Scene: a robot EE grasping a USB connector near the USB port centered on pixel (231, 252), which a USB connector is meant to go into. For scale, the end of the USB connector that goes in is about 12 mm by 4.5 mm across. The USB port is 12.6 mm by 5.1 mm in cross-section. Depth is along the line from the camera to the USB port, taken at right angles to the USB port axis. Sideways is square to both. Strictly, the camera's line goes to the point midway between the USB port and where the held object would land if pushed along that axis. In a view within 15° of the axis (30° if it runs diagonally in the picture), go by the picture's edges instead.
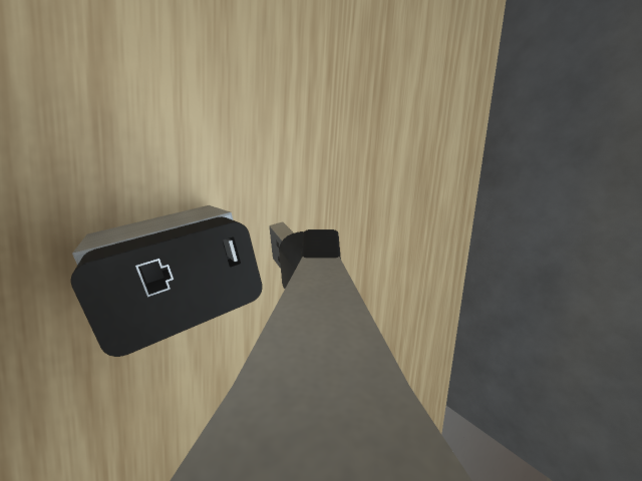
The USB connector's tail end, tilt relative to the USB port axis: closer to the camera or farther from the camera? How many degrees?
11° farther

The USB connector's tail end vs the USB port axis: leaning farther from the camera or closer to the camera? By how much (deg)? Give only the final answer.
11° farther

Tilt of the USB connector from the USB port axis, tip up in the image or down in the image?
Up

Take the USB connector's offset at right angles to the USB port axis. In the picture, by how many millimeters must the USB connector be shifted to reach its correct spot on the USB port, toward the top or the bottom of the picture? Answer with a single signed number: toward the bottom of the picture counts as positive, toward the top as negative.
+11.4 mm

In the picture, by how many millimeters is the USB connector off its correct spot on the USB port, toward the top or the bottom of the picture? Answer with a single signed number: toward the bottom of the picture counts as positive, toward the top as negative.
-11.4 mm

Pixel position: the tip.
[277, 240]

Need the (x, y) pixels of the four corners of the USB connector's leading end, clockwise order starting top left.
[268, 225], [283, 221], [285, 254], [272, 258]

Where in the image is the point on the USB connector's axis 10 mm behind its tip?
[292, 257]

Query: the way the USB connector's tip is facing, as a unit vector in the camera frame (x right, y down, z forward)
[-0.51, -0.48, 0.72]

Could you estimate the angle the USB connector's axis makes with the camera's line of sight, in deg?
38

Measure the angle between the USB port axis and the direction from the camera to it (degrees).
20

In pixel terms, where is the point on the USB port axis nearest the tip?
[273, 281]

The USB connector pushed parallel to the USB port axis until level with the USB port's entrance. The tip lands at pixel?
[234, 222]

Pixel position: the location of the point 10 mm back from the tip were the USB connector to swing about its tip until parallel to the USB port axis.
[293, 246]
